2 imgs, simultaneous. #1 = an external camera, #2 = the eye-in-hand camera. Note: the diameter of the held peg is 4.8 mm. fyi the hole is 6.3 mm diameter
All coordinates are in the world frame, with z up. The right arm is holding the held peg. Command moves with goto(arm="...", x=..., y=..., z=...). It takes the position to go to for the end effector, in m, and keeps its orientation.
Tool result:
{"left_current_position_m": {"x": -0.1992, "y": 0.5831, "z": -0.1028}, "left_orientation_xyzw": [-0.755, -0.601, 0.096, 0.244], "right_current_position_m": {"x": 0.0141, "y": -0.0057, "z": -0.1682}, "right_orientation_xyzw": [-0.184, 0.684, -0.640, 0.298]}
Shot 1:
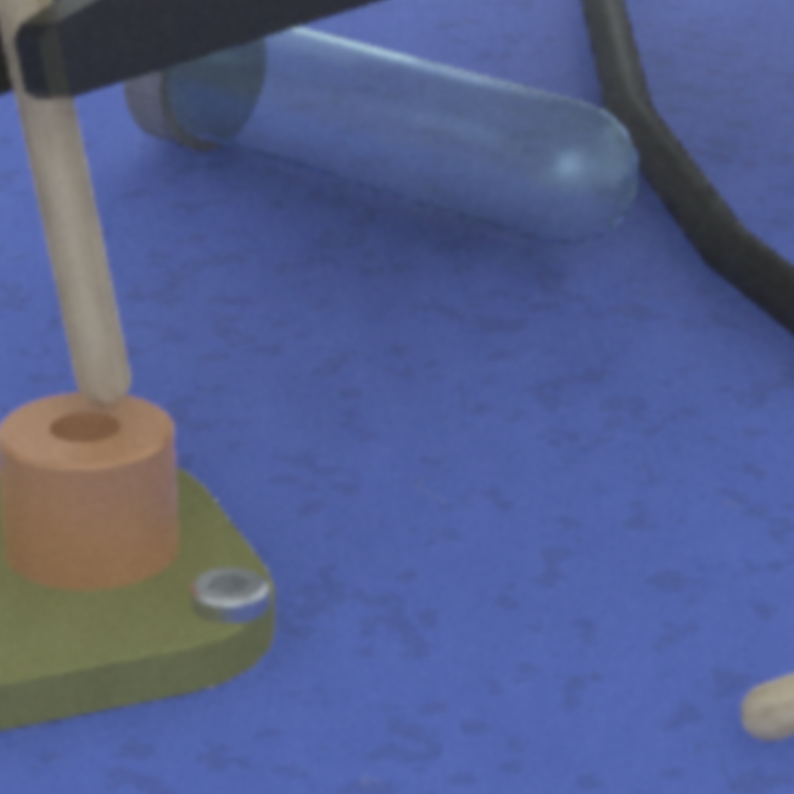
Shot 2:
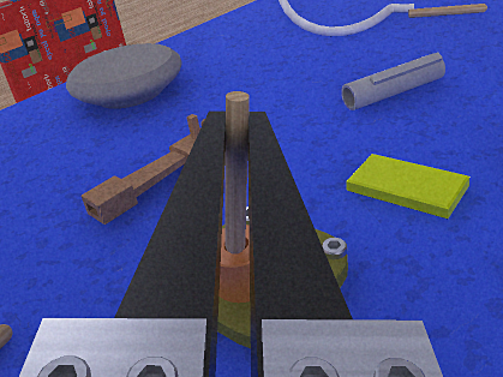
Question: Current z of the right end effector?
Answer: -0.1682
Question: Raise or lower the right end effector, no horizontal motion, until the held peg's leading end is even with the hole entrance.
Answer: goto(arm="right", x=0.0141, y=-0.0057, z=-0.1690)
